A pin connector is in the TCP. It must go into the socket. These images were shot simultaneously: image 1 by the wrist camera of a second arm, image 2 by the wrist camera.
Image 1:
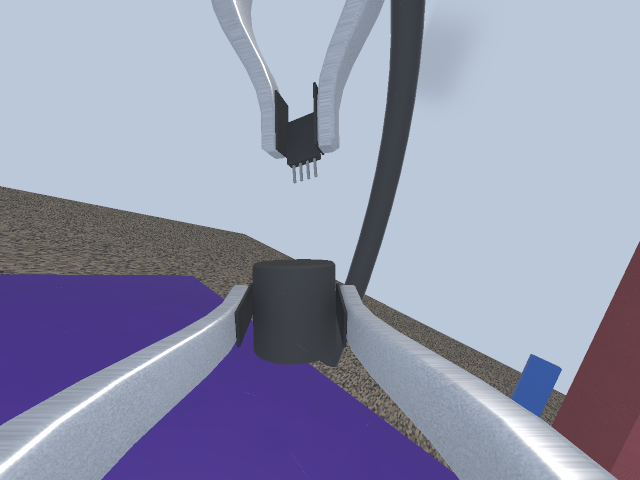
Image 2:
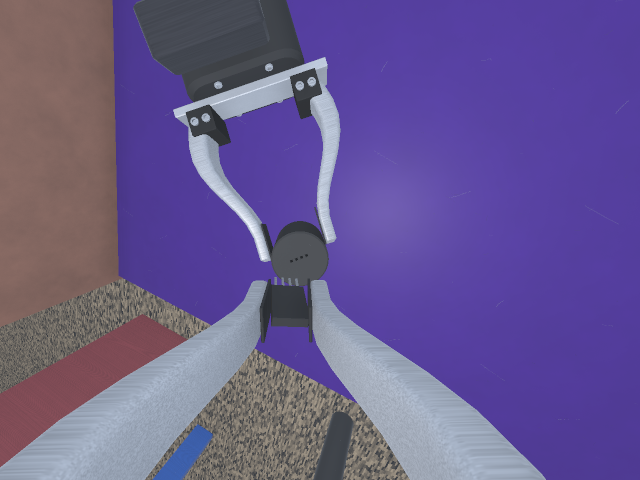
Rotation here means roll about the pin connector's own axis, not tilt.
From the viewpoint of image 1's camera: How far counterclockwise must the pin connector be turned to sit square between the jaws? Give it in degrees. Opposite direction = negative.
-10
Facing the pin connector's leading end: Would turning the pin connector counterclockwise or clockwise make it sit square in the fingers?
Clockwise
